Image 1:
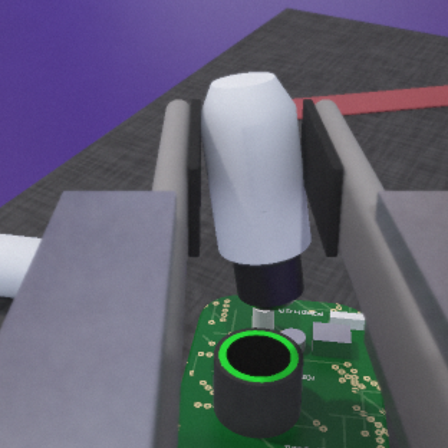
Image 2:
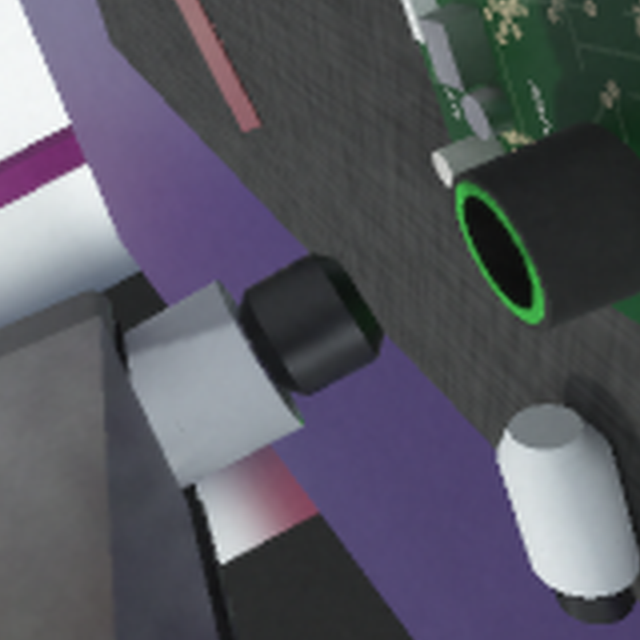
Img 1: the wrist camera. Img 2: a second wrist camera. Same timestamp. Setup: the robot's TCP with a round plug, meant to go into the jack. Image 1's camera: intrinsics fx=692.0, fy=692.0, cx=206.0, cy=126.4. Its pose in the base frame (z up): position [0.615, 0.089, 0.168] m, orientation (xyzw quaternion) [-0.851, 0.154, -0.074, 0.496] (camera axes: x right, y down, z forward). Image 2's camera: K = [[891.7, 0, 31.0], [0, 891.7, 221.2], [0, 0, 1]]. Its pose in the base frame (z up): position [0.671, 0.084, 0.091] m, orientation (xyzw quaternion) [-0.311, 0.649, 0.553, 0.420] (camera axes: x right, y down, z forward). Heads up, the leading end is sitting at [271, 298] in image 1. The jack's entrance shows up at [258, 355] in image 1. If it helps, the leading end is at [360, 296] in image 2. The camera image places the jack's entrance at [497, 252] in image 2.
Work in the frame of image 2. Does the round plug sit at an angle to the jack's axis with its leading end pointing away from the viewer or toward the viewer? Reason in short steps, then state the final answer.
If it were straight, the round plug would be seen about 81° from end-on
It's seen about 88° from end-on
Its back end leans 88 - 81 = 7° away from the viewer, so its leading end points toward the viewer
Answer: Toward
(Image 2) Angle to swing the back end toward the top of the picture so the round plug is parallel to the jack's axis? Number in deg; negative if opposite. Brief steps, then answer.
Leading end at [360, 296]
20 mm back along its center line: [218, 373]
If it were straight, that would be at [209, 358]
The difference has a component of 17.2 px toward the bottom of the picture
At about 8.06 px/mm, that's 17.2 / 8.06 = 2.1 mm
Its back end leans asin(2.1 / 20) = 6° that way, so its leading end points toward the top of the picture
Answer: 6
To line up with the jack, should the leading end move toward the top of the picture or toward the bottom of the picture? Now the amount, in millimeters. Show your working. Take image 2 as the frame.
Leading end at [360, 296], jack at [497, 252]
Gap along the axis ≈ 17.6 mm
Pushed straight in, it lands at [499, 238]
Its miss has a component of 12.1 px toward the top of the picture
Scale that way ≈ 8.43 px/mm
Offset = 12.1 / 8.43 = 1.4 mm
Answer: 1.4 mm down
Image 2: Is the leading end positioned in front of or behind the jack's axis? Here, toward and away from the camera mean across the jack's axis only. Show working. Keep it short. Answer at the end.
Image 2: leading end at [360, 296], jack at [497, 252]
Image 1: leading end at [271, 298], jack at [258, 355]
Let g be the gap along the axis, d the offset away from image 2's camera, and s the offset downward in image 2
s ≈ -1.4 mm
In image 2 it looks 15.9 mm out along the axis: 0.96 g + 0.29 d = 15.9
In image 1 it looks 2.7 mm across the axis (right is positive): -0.44 d - 0.9 s = 2.7
Solving: g = 17.6 mm, d = -3.3 mm
Answer: In front
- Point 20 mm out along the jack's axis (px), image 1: [260, 283]
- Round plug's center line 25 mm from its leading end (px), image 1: [258, 196]
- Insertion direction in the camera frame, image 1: [0.00, 0.94, 0.34]
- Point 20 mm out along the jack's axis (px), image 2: [343, 315]
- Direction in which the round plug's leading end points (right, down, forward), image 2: [0.83, -0.52, -0.23]
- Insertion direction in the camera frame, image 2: [0.90, -0.41, -0.13]
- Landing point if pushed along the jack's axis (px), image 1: [269, 361]
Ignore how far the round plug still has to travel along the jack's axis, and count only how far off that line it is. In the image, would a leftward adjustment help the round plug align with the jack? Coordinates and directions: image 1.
Yes
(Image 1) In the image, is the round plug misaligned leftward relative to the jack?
No
